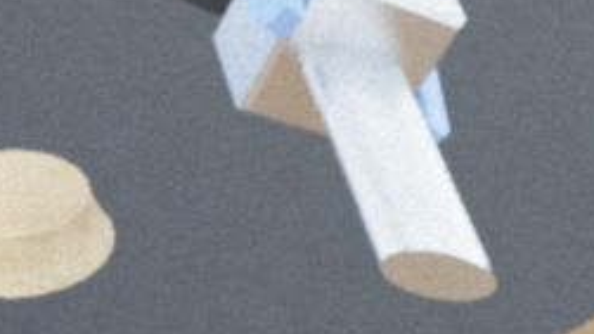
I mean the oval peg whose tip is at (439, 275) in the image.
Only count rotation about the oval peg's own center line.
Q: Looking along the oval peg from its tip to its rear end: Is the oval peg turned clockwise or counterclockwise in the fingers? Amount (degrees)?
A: Counterclockwise, 18 degrees
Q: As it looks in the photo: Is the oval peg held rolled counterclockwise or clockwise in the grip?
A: Counterclockwise
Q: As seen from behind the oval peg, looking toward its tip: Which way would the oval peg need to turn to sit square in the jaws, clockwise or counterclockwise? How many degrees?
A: Counterclockwise, 18 degrees
